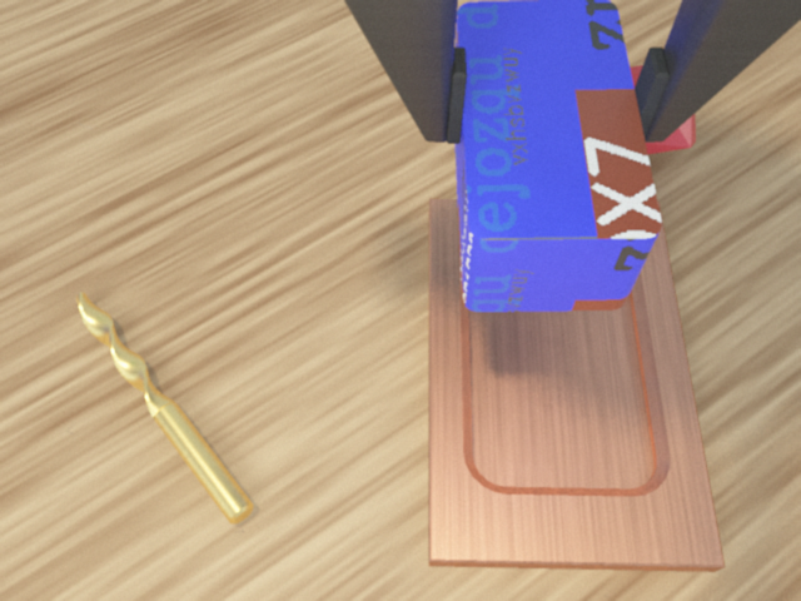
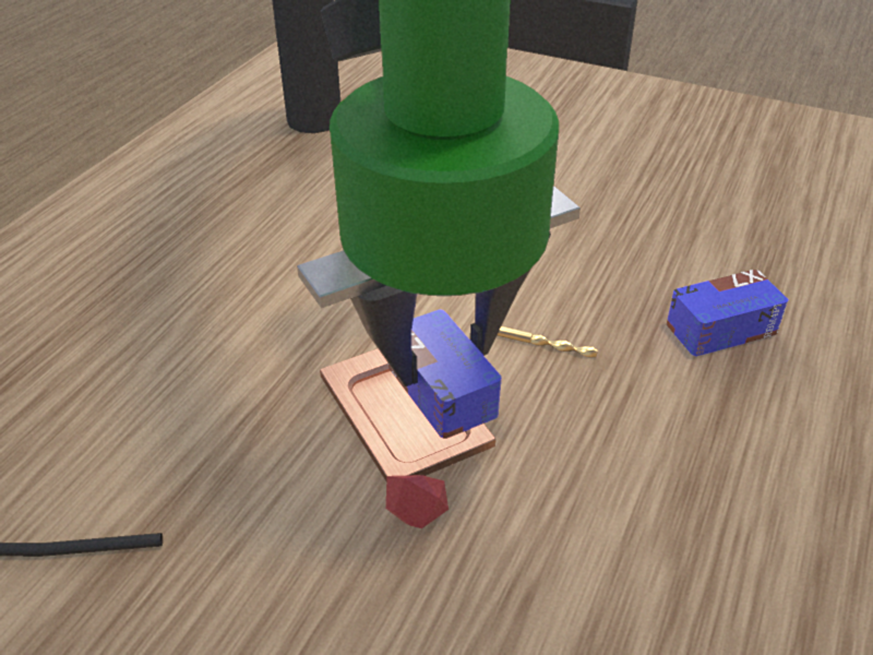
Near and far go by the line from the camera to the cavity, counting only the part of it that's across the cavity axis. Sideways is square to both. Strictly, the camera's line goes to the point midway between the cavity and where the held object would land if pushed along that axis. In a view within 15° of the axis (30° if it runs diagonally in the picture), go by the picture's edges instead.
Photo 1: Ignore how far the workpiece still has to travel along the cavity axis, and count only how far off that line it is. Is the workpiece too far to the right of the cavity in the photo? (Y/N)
N
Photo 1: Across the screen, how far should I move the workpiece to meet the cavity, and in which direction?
13.6 mm to the right
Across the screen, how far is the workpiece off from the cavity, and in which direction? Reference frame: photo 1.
13.6 mm to the left
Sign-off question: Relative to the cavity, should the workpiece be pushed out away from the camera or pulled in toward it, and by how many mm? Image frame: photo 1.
In toward the camera, 16.5 mm
